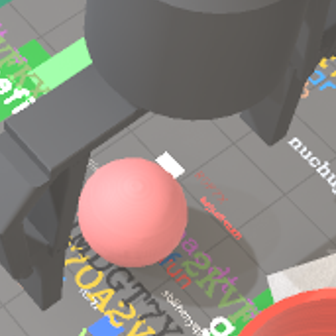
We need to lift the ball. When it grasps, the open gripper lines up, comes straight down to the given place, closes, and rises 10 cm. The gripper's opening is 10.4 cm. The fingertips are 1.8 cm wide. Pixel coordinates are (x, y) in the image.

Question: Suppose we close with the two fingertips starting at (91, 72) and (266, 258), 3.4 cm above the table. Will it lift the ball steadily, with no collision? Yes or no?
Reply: No
